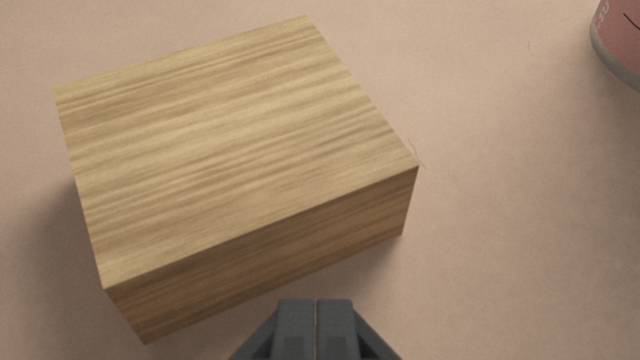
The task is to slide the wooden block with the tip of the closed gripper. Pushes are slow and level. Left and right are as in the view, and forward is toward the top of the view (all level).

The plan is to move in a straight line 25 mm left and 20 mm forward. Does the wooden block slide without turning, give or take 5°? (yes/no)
no
